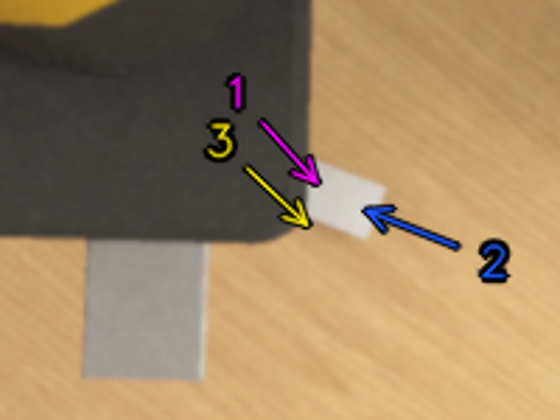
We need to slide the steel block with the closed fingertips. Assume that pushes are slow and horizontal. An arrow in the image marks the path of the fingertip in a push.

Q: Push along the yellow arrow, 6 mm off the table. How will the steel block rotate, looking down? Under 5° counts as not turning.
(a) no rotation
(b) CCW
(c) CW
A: b
